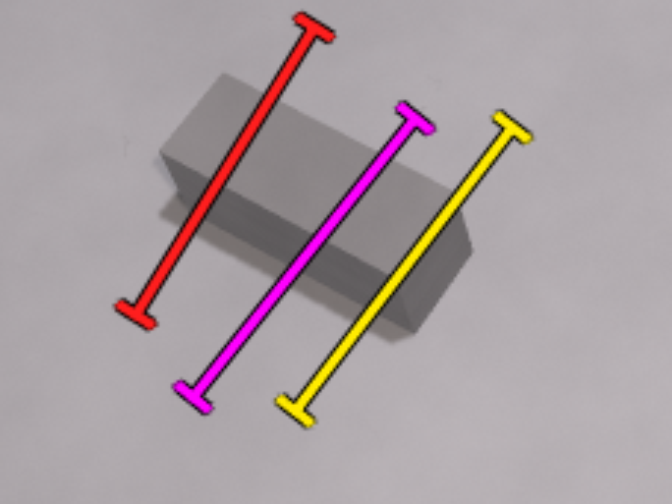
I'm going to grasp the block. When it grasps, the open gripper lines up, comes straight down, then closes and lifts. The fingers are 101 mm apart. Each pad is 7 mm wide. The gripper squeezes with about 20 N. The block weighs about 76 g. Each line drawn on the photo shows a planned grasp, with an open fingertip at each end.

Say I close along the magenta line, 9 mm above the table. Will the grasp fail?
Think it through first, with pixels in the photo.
Open fingertips: [193, 397] and [415, 118]
Way in: clear.
The fingers overlap it by 27 mm from their tips.
Width at the pads: 29 mm
Once gripped, the pads press on it head-on.
Weight: about 76 g
Center of mass: [318, 201], 3 mm horizontally from the middle of where it's gripped
The pads can hold that.
Answer: No.
